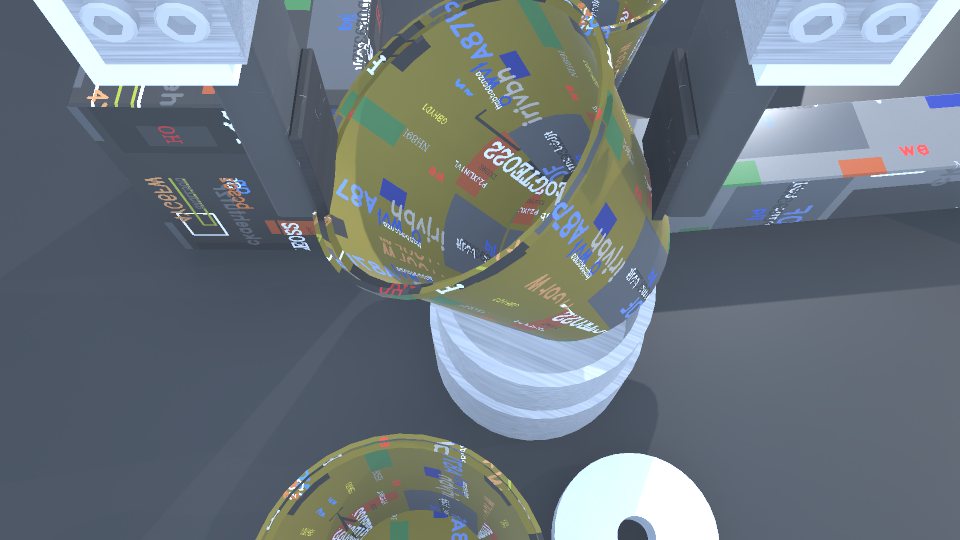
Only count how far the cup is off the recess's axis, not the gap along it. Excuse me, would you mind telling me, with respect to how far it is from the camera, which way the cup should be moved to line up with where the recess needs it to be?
Nearer the camera

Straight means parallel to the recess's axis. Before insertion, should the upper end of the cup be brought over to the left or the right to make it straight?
right

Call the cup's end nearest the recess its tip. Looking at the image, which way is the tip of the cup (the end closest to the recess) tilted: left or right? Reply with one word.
right

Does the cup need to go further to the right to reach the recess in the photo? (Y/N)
N

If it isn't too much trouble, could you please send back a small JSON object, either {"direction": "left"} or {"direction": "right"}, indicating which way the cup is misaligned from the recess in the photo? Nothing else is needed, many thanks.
{"direction": "right"}
